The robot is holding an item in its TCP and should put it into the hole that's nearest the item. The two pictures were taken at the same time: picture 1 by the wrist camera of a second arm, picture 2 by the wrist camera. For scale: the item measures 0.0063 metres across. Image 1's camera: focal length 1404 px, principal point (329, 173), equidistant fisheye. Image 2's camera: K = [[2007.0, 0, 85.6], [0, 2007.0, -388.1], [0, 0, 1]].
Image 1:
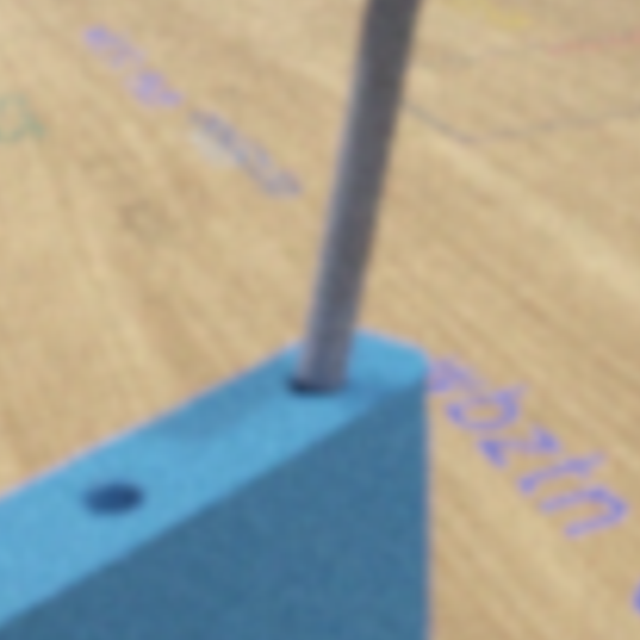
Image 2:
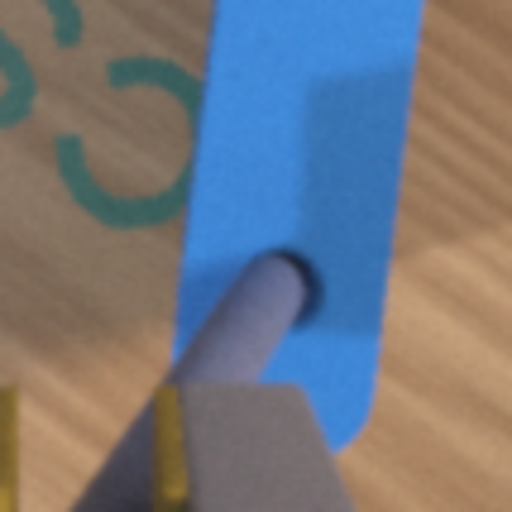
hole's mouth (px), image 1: (317, 382)
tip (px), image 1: (321, 373)
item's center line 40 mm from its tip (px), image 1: (381, 65)
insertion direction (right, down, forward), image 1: [0.05, 0.94, 0.33]
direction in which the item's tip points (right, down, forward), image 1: [-0.17, 0.90, 0.39]
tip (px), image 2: (269, 290)
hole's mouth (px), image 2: (280, 291)
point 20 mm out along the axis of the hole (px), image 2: (287, 351)
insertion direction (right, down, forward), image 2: [0.07, 0.09, 0.99]
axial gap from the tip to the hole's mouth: 1.7 mm
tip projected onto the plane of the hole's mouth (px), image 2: (268, 285)
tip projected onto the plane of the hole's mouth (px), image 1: (322, 386)

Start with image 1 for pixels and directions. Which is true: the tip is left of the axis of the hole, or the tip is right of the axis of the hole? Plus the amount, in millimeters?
right, 0.6 mm

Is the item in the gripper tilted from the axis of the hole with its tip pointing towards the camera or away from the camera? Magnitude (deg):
away, 5°

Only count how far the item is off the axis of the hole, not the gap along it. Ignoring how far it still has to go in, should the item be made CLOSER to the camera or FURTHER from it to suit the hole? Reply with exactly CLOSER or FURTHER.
FURTHER

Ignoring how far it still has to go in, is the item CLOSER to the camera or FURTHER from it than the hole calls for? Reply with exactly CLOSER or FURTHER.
CLOSER
